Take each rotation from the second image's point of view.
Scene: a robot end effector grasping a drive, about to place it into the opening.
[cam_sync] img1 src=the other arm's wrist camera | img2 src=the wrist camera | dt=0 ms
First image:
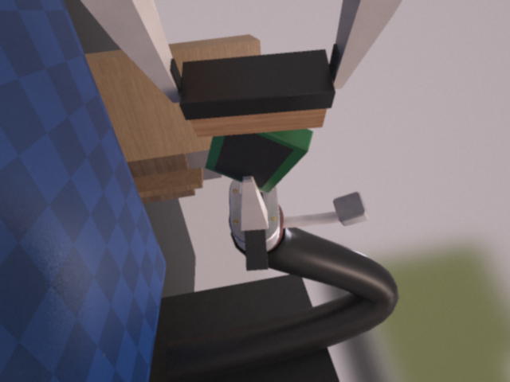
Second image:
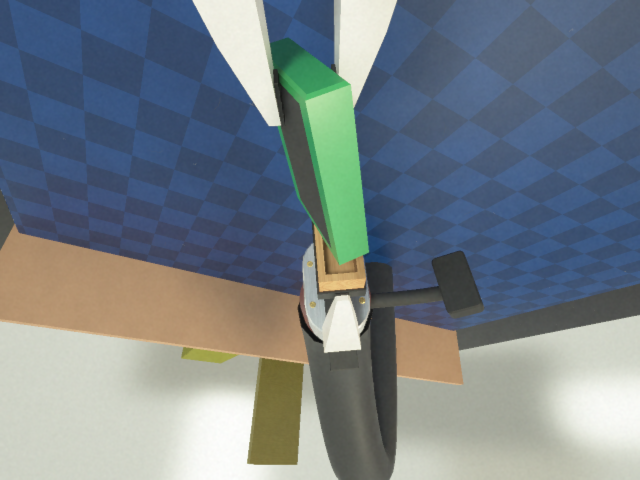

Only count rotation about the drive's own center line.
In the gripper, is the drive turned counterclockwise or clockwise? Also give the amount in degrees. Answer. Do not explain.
19 deg counterclockwise
